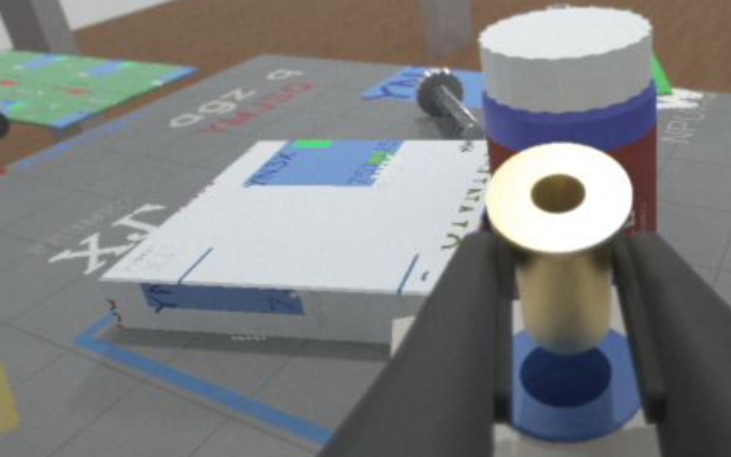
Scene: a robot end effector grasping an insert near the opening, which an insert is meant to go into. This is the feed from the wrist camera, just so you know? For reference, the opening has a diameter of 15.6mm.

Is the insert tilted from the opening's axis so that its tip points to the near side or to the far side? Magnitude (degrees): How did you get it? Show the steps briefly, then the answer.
If it were straight, the insert would be seen about 50° from end-on
It's seen about 33° from end-on
Its top leans 50 - 33 = 17° to the near side, so its tip points to the far side
So: Far side, 17 degrees

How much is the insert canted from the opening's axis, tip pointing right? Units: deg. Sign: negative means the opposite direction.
0

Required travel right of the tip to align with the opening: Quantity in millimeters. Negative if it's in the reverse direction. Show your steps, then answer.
Tip at [566, 314], opening at [565, 371]
Gap along the axis ≈ 11.8 mm
Pushed straight in, it lands at [570, 369]
Its miss has a component of 5.3 px right
Scale that way ≈ 5.94 px/mm
Offset = 5.3 / 5.94 = 0.9 mm
So: -0.9

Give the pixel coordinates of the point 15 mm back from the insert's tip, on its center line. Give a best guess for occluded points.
[562, 256]

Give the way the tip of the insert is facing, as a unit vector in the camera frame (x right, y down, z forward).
[0.09, 0.74, 0.66]

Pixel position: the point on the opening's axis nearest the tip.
[561, 316]

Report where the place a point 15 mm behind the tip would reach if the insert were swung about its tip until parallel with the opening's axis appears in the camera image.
[560, 236]
